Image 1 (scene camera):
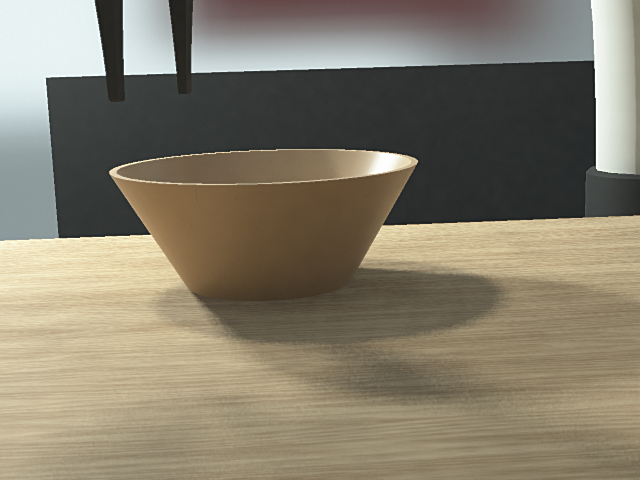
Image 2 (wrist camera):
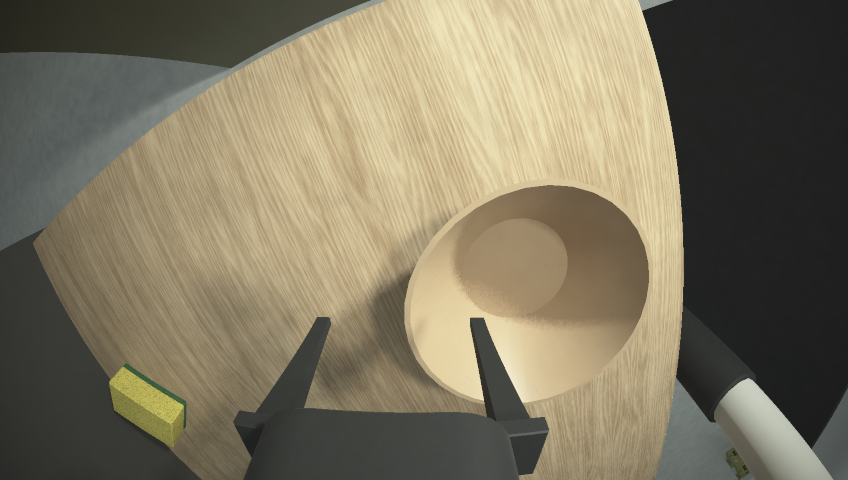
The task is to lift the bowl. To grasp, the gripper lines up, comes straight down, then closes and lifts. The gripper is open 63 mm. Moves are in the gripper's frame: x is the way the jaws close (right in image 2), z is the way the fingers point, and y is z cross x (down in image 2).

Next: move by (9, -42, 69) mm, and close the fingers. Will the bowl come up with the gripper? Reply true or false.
false

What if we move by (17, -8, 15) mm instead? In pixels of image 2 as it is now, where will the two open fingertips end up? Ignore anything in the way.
(369, 289) and (500, 288)

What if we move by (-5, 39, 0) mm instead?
(331, 382) and (454, 384)

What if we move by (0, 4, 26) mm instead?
(342, 300) and (463, 300)

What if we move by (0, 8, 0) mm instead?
(332, 334) and (469, 334)

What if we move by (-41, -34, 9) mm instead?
(245, 245) and (377, 244)

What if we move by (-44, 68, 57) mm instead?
(301, 354) and (389, 358)

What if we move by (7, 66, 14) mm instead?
(362, 398) and (470, 398)

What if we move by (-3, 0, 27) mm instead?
(337, 291) and (458, 291)
